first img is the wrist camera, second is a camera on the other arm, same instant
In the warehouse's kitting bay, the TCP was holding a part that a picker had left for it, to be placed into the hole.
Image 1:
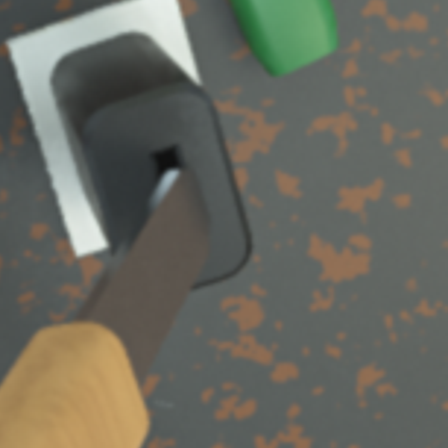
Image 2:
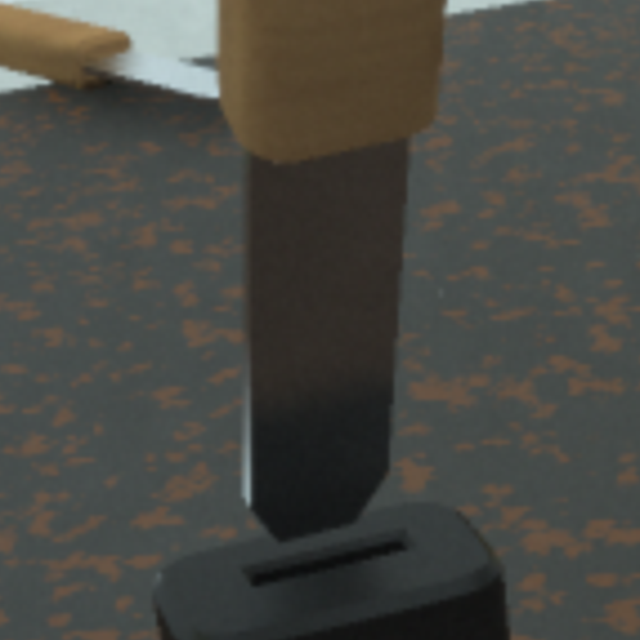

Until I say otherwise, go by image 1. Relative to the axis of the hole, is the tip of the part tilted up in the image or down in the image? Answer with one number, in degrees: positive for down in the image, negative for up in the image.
-9

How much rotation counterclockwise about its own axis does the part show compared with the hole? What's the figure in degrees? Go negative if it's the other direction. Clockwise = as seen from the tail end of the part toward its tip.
2

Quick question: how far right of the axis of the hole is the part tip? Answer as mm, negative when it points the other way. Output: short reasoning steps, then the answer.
Tip at (199, 194), hole at (179, 199)
Gap along the axis ≈ 2.0 mm
Pushed straight in, it lands at (197, 190)
Its miss has a component of 17.4 px right
Scale that way ≈ 5.83 px/mm
Offset = 17.4 / 5.83 = 3.0 mm
=> 3.0

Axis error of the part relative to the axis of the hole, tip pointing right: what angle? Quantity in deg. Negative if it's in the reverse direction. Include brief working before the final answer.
Tip at (199, 194)
50 mm back along its center line: (116, 338)
If it were straight, that would be at (277, 300)
The difference has a component of 149.5 px left
At about 7.2 px/mm, that's 149.5 / 7.2 = 20.8 mm
Its tail end leans asin(20.8 / 50) = 25° that way, so its tip points right
=> 25

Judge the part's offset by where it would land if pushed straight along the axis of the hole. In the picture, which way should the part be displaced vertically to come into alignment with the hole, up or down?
Down
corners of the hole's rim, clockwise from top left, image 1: (154, 156), (176, 149), (202, 241), (182, 248)
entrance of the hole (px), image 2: (329, 557)
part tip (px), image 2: (315, 530)
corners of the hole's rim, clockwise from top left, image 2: (249, 568), (398, 532), (408, 546), (258, 582)
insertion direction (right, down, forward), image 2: [0.10, 0.90, 0.43]
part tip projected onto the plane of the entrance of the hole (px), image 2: (317, 546)
